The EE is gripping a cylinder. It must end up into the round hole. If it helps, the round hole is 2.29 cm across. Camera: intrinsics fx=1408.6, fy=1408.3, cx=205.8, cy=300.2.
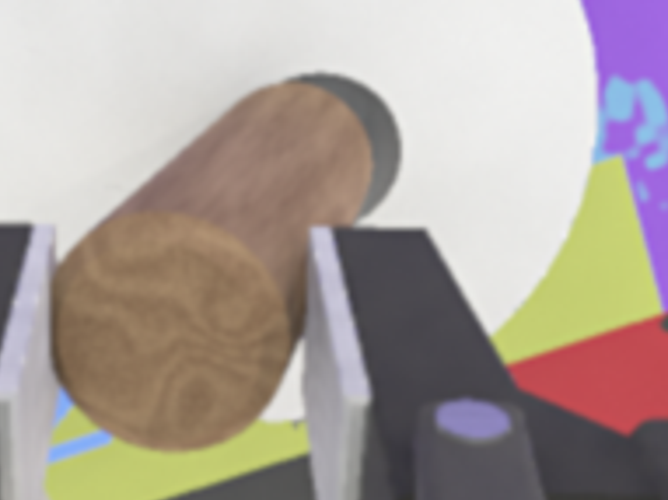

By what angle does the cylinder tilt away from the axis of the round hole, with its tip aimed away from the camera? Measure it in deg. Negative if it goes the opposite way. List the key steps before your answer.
Tip at (292, 160)
50 mm back along its center line: (219, 260)
If it were straight, that would be at (325, 325)
The difference has a component of 80.1 px towards the camera
At about 9.06 px/mm, that's 80.1 / 9.06 = 8.8 mm
Its tail end leans asin(8.8 / 50) = 10° that way, so its tip points away from the camera
Answer: +10
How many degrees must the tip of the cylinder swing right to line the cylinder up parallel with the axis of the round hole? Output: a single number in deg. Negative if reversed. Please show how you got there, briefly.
Tip at (292, 160)
50 mm back along its center line: (219, 260)
If it were straight, that would be at (325, 325)
The difference has a component of 88.7 px left
At about 9.98 px/mm, that's 88.7 / 9.98 = 8.9 mm
Its tail end leans asin(8.9 / 50) = 10° that way, so its tip points right
Answer: -10
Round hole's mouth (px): (317, 154)
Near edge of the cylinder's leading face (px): (280, 96)
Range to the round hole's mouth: 19.1 cm
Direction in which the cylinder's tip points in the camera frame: [0.20, -0.29, 0.93]
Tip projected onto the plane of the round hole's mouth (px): (291, 153)
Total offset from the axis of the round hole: 3.5 mm
